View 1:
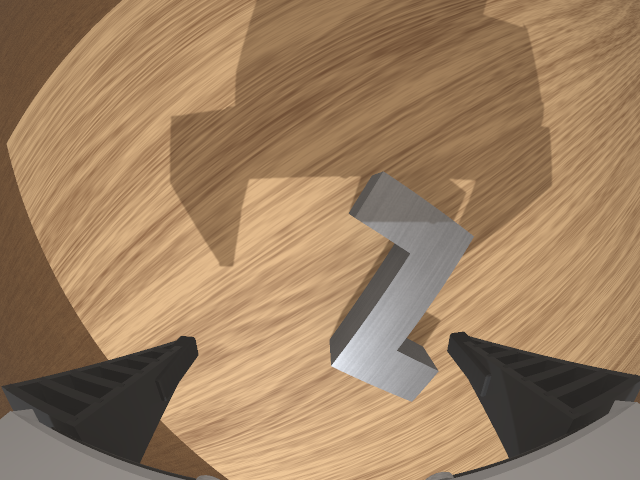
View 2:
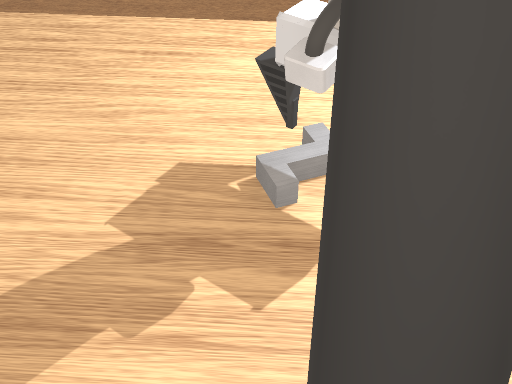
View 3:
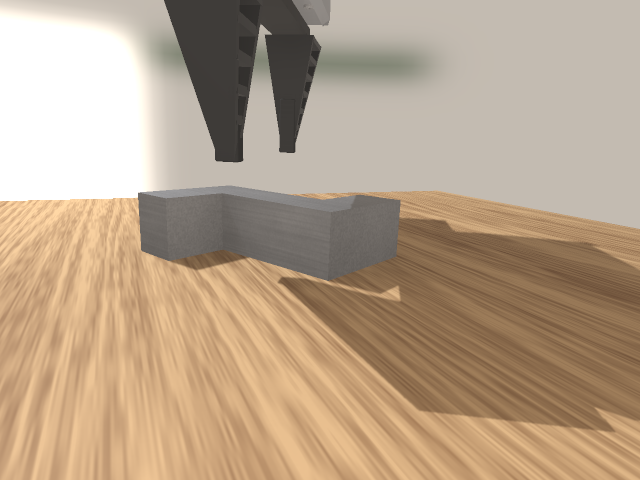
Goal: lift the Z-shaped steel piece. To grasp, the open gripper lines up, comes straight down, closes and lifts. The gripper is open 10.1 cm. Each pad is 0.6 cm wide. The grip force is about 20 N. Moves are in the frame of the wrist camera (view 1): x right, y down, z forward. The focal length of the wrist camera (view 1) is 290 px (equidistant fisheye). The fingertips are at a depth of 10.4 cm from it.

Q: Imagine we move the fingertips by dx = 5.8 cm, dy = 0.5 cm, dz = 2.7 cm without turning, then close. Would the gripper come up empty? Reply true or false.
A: true

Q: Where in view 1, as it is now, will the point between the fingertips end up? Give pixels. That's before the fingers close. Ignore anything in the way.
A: (438, 334)

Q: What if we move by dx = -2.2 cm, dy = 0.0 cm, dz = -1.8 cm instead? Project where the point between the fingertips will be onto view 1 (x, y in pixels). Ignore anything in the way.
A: (256, 370)

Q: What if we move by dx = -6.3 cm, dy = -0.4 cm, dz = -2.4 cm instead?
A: (138, 352)

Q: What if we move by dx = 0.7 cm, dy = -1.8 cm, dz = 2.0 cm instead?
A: (339, 295)

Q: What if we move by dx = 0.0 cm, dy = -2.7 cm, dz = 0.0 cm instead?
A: (323, 282)
